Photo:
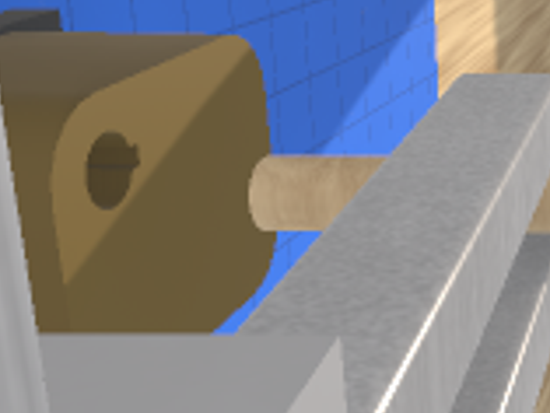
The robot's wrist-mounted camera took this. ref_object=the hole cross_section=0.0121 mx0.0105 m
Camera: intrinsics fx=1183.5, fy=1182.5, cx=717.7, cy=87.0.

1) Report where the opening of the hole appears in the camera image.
(109, 170)
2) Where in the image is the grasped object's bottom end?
(267, 193)
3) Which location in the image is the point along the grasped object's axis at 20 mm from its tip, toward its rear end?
(413, 194)
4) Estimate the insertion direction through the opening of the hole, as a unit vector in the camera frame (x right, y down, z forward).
[-1.00, -0.02, 0.08]
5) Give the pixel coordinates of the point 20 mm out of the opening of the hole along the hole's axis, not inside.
(256, 174)
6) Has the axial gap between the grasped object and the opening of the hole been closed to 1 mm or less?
No
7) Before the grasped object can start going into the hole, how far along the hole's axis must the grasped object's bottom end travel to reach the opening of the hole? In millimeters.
21 mm
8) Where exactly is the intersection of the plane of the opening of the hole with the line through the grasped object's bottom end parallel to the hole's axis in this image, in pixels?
(119, 189)
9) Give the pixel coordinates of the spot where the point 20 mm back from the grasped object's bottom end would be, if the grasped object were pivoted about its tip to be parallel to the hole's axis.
(415, 197)
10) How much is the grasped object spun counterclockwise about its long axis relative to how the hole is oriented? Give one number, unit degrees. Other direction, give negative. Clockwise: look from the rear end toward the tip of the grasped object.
0
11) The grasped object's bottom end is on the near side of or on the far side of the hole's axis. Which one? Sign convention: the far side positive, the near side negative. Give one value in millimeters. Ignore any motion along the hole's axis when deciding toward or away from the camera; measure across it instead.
2
